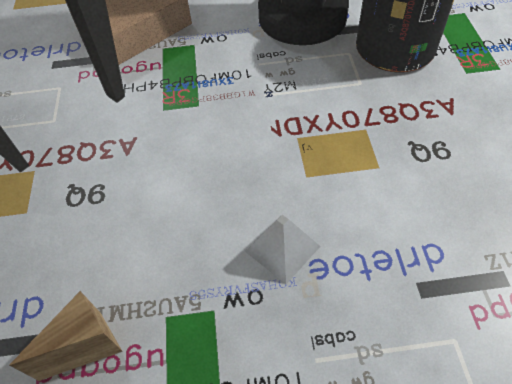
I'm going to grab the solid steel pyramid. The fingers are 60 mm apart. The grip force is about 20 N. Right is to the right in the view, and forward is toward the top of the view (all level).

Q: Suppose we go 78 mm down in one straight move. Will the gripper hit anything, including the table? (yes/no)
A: no
